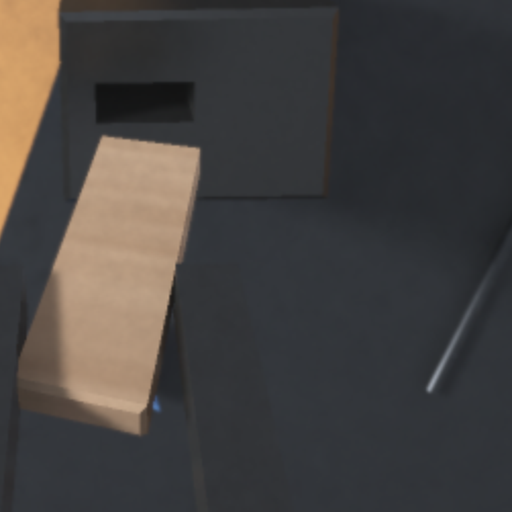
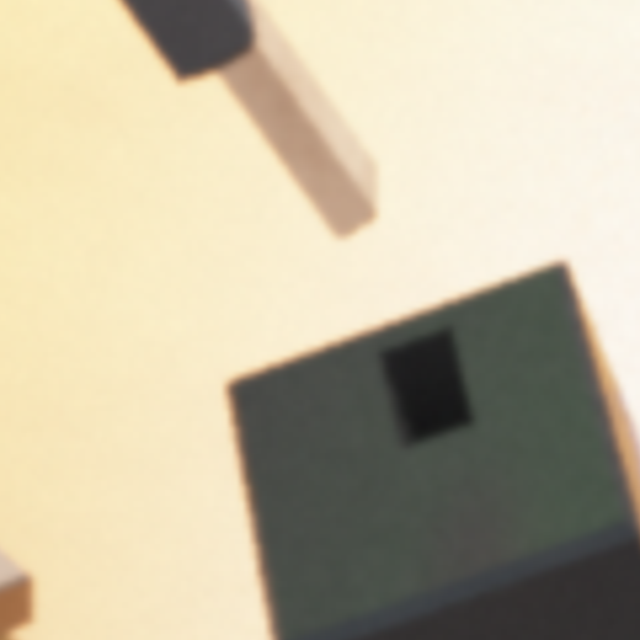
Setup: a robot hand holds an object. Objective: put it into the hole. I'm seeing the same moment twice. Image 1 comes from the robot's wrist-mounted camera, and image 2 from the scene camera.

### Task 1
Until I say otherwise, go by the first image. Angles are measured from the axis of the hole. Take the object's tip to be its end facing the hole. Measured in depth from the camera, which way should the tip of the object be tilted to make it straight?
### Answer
Away from the camera

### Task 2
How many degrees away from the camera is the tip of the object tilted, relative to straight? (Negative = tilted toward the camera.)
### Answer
-12°

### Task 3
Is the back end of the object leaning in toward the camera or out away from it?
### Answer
away

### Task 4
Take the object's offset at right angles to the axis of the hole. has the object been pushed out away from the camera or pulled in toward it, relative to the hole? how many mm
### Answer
pulled in toward the camera, 1.0 mm

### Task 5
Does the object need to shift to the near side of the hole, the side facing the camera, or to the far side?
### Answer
far

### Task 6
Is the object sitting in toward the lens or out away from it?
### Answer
in

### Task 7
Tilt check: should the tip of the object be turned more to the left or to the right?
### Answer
left

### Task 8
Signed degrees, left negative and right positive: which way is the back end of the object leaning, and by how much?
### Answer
-16°

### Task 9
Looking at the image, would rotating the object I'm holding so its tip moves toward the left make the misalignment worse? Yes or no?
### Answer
No
